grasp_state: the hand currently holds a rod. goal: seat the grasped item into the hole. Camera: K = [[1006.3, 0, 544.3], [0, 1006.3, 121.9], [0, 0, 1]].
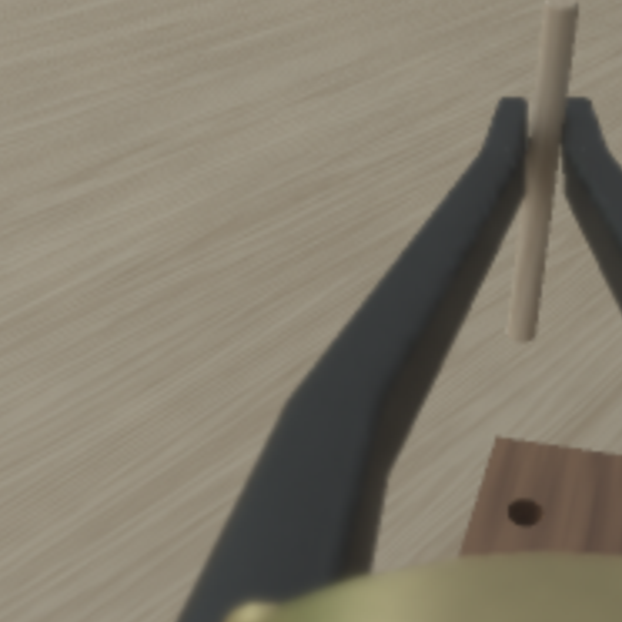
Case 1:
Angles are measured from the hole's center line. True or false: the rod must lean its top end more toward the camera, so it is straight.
False
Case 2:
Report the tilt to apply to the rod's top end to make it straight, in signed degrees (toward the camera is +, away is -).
-2°
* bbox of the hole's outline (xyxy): [507, 498, 542, 525]
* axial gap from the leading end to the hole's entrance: 42.6 mm
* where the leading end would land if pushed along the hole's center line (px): (518, 503)
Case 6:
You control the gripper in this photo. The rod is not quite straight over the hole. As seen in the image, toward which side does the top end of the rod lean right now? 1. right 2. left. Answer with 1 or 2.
1
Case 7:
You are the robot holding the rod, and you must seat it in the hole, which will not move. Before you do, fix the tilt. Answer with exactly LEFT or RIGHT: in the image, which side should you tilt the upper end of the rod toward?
LEFT
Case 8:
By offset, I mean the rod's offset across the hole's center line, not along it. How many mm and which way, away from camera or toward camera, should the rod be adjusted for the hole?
2.2 mm toward the camera.
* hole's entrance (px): (525, 511)
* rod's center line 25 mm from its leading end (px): (534, 223)
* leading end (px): (521, 334)
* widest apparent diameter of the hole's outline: 35 px
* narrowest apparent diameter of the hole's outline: 27 px
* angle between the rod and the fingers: 87°
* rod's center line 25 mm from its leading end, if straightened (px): (523, 219)
